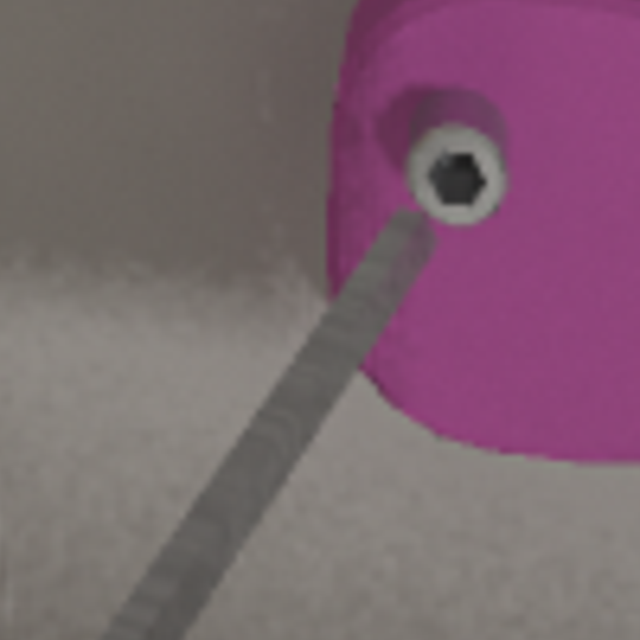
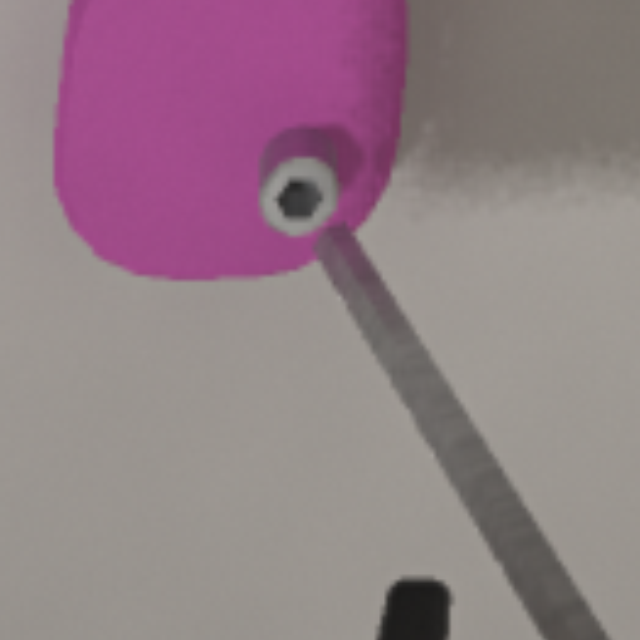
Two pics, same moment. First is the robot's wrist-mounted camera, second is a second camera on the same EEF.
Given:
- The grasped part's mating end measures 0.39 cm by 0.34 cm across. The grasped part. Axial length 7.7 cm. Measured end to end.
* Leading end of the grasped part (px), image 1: (413, 233)
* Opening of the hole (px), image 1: (456, 179)
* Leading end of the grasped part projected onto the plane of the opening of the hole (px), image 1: (419, 177)

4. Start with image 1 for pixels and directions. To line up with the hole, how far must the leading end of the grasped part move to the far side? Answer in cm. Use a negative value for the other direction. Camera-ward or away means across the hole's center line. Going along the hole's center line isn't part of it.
-0.03
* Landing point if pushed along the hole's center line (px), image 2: (328, 196)
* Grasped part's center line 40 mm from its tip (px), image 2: (525, 556)
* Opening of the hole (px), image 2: (299, 198)
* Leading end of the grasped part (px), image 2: (332, 241)
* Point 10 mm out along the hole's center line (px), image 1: (450, 260)
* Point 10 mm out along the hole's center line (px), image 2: (304, 265)
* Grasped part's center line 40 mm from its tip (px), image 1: (160, 611)

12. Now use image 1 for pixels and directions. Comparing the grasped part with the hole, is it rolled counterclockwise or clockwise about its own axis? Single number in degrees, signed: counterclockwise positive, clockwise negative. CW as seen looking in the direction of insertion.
2

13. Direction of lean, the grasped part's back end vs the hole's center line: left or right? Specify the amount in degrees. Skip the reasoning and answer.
Left, 16°

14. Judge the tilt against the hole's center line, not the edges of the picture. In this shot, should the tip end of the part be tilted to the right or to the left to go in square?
It should be tilted to the left.
